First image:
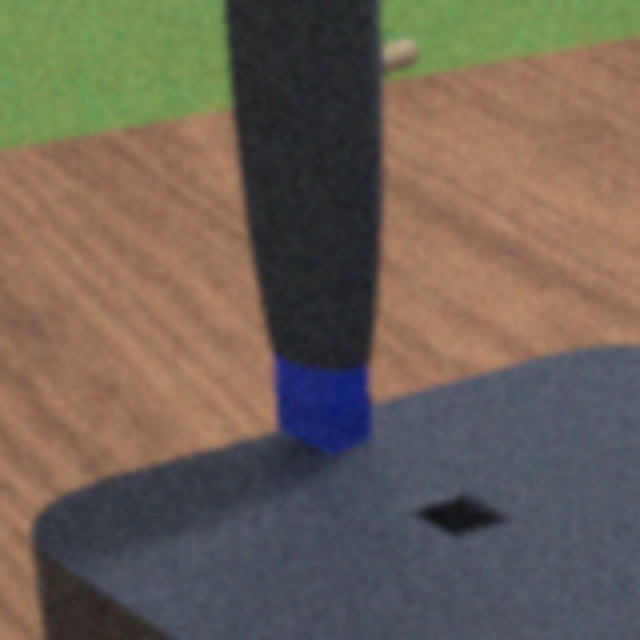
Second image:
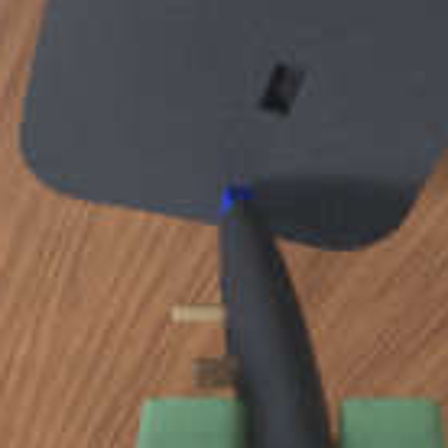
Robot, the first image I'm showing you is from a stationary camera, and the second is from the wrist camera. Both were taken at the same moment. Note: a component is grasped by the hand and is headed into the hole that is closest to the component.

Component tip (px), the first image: (324, 434)
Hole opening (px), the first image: (456, 512)
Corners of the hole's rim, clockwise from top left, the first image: (405, 507), (456, 491), (509, 518), (456, 534)
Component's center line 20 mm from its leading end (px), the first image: (311, 179)
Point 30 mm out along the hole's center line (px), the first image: (420, 91)
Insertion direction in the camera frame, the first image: [0.09, 0.97, 0.24]
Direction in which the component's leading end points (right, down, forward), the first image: [0.05, 0.94, 0.32]
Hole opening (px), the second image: (284, 91)
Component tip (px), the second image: (235, 205)
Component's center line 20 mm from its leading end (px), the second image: (252, 280)
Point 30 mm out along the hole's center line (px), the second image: (319, 211)
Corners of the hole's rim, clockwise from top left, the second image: (278, 65), (308, 73), (290, 116), (260, 109)
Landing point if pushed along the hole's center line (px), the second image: (235, 203)
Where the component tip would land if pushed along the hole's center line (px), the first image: (325, 440)

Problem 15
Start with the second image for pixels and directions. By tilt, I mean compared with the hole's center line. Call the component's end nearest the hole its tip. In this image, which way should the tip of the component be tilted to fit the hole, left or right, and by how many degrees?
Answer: Right, 3 degrees

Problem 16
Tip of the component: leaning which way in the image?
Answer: Left

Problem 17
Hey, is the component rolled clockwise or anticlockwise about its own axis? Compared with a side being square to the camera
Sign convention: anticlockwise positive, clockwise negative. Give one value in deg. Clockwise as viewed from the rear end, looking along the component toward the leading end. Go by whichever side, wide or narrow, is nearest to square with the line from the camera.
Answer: -17

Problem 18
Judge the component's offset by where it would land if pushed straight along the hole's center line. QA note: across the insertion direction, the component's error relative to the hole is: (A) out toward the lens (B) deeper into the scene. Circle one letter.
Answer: B

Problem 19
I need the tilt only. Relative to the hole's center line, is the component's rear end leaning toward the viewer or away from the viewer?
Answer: Toward

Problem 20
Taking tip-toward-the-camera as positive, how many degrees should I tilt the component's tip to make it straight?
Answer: 4 degrees

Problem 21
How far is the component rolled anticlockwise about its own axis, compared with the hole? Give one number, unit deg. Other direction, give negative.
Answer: 11

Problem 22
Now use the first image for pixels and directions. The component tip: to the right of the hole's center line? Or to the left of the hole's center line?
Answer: Left

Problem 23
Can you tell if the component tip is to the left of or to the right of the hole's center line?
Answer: Left
